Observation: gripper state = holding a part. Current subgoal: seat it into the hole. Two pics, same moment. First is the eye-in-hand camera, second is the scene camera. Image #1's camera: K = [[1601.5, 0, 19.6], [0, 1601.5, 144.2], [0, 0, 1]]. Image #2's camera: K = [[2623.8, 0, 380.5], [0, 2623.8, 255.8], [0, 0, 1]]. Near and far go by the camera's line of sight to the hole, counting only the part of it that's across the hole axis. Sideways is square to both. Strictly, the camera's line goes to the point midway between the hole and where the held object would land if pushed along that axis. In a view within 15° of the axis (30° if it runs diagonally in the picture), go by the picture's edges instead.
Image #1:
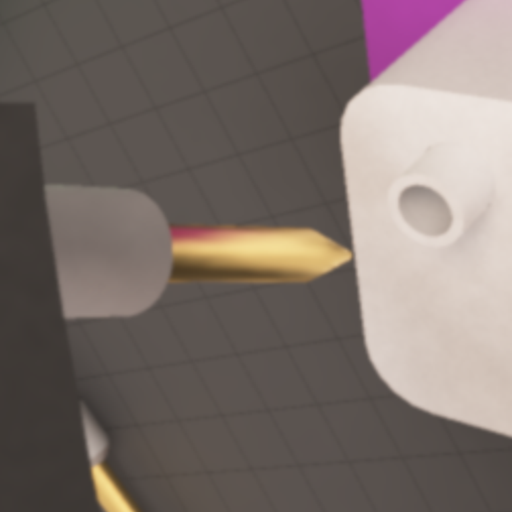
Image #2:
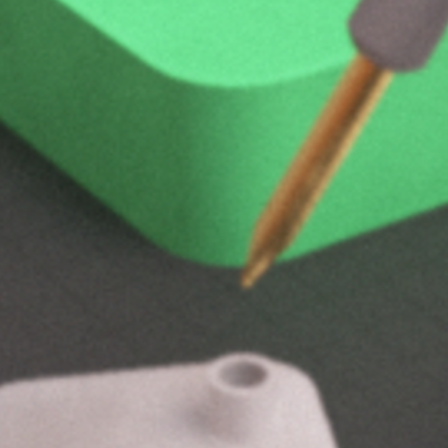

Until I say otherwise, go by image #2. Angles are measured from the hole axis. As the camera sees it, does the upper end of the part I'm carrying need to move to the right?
No
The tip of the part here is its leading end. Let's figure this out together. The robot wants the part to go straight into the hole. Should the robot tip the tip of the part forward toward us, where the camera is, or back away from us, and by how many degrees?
Back away from us, 11 degrees.
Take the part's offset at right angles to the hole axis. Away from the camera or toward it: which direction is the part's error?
Away from the camera.
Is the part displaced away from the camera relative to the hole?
Yes
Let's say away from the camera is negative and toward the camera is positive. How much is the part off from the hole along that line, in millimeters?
-2.9 mm
